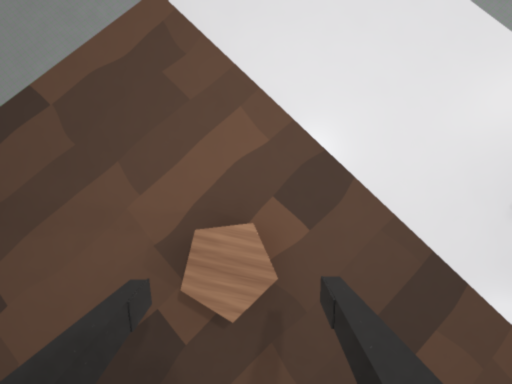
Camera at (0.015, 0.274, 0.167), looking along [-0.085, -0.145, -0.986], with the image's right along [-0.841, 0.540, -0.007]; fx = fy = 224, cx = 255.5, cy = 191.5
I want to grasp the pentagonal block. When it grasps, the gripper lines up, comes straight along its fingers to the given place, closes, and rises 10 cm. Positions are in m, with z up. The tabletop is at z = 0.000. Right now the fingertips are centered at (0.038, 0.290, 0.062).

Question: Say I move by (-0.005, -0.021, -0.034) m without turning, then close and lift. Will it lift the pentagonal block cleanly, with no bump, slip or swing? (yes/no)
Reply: no

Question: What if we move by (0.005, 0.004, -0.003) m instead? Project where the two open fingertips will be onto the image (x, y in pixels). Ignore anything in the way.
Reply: (147, 304) and (313, 302)

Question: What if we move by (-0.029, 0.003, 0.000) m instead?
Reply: (209, 260) and (375, 257)

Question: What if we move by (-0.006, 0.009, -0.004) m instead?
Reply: (176, 298) and (341, 295)

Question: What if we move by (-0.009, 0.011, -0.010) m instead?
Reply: (187, 294) and (342, 292)

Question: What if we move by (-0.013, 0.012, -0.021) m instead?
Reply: (201, 286) and (342, 284)

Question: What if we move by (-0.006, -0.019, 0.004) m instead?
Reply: (137, 247) and (308, 244)
